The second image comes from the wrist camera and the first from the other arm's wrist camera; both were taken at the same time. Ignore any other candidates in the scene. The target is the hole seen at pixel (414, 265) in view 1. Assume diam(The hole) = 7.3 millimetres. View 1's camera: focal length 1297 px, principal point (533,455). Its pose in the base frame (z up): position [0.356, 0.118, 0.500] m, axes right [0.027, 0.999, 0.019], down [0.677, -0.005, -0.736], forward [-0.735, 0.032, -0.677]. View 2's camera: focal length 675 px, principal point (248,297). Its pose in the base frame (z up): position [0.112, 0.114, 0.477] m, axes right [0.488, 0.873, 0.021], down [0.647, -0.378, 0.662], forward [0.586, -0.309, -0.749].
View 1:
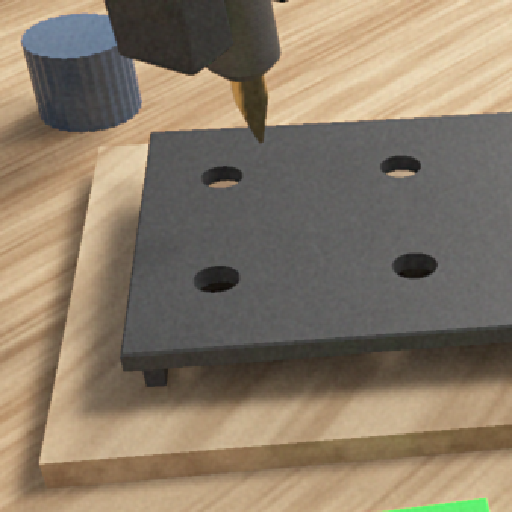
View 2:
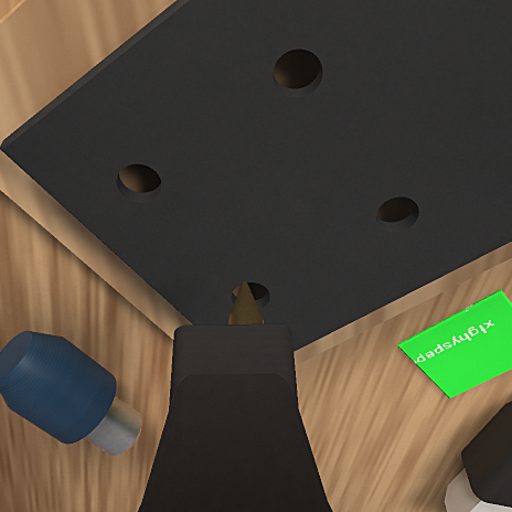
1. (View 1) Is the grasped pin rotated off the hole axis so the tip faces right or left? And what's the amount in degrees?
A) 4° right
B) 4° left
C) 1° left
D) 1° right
A
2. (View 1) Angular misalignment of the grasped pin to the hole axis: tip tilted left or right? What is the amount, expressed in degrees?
4° right
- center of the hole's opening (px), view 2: (397,214)
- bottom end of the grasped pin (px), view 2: (244,283)
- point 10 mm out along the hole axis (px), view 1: (411,211)
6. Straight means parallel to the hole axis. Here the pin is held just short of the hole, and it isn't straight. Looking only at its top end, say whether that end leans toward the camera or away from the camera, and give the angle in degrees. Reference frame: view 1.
Toward the camera, 5°
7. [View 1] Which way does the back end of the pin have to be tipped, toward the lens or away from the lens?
Away from the lens
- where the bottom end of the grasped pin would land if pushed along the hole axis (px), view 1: (272,226)
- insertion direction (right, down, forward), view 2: [-0.02, -0.66, 0.75]
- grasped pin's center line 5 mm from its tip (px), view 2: (245,307)
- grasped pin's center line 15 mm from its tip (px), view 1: (242,56)
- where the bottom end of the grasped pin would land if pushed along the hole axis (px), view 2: (243,225)
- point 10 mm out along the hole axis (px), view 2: (409,250)
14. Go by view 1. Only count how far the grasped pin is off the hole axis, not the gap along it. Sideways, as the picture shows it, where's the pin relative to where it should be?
Too far left
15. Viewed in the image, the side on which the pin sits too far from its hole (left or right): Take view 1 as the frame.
Left
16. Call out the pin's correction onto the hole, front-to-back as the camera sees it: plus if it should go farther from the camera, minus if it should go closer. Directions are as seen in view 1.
-14 mm
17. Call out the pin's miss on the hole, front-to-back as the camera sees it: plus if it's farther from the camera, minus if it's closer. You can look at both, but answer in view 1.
+14 mm
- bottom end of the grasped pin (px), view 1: (261,142)
